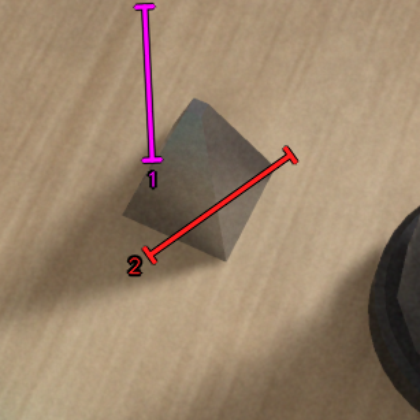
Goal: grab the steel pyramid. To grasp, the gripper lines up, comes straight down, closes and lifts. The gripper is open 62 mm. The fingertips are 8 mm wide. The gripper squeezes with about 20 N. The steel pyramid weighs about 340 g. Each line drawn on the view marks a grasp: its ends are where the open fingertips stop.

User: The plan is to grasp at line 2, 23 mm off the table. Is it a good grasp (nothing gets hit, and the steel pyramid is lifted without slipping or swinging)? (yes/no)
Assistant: no
